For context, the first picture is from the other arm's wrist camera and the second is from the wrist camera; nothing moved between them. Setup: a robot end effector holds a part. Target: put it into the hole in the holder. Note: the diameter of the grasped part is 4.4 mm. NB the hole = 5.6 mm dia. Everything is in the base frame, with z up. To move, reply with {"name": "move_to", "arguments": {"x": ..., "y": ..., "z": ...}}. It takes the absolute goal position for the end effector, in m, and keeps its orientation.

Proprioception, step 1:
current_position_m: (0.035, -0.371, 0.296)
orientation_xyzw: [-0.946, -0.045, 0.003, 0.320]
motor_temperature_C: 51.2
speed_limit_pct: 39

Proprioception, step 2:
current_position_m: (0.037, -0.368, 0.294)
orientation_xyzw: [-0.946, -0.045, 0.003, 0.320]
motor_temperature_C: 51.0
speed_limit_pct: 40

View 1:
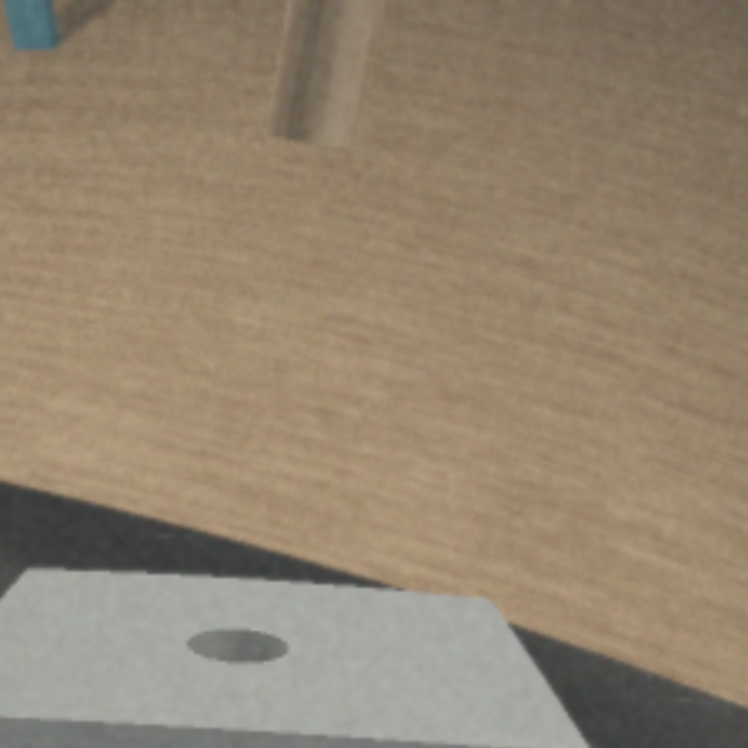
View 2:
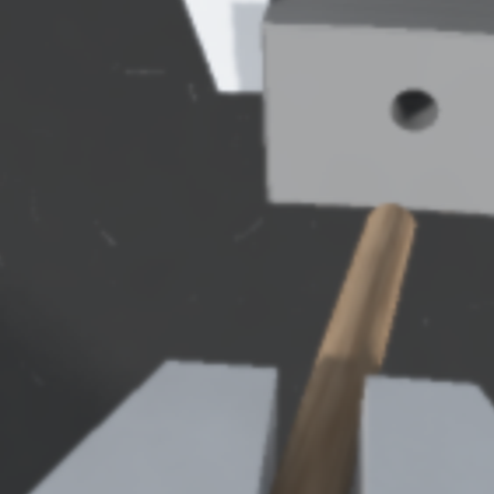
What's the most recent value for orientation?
[-0.946, -0.045, 0.003, 0.320]
